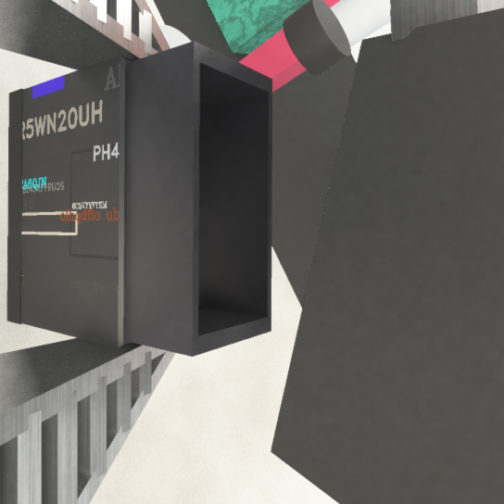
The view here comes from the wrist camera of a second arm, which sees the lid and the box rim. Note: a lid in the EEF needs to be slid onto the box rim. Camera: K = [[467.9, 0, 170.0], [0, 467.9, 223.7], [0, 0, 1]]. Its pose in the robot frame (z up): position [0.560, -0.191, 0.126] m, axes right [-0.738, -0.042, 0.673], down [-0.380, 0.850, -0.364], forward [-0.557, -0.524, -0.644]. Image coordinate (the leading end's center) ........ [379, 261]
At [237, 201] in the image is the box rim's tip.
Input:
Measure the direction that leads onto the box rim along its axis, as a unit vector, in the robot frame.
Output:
[0.18, -0.31, -0.93]

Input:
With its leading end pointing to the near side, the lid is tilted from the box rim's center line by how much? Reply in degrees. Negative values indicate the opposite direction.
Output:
-16

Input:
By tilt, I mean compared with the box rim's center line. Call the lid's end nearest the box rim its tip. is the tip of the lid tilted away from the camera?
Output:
yes

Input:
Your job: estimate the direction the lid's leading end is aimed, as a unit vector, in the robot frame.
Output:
[-0.02, -0.53, -0.85]

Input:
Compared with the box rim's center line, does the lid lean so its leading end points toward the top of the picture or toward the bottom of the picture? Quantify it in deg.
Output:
8° up

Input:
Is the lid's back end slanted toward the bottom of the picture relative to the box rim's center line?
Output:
yes

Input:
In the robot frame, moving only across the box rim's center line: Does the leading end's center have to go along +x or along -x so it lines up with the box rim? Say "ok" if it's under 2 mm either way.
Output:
+x

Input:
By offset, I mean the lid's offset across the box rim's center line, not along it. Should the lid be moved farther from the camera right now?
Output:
No

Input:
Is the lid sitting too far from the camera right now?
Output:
Yes

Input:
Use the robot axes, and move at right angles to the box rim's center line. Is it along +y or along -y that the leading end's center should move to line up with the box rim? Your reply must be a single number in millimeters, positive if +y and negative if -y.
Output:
-6.4

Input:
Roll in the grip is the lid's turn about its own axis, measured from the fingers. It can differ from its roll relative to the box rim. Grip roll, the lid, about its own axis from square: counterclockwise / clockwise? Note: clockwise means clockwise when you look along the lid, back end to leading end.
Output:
clockwise

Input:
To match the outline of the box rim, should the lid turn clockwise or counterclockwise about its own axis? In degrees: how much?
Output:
8° counterclockwise

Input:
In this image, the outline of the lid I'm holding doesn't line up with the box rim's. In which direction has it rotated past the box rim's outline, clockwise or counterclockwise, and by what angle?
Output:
Clockwise, 8°.

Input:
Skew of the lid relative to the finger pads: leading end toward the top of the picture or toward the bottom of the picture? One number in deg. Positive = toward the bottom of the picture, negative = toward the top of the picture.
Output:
-4
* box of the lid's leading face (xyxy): [268, 40, 468, 450]
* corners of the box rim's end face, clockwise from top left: [194, 40], [272, 78], [271, 331], [192, 356]
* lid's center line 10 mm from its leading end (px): [458, 278]
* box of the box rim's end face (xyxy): [192, 40, 272, 356]
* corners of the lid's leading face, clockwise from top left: [360, 40], [468, 109], [395, 432], [268, 450]
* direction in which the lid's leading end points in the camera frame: [-0.53, -0.13, 0.84]
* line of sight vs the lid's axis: 58°
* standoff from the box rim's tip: 21.2 mm
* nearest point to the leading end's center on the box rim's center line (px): [374, 196]
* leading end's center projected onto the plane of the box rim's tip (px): [244, 254]
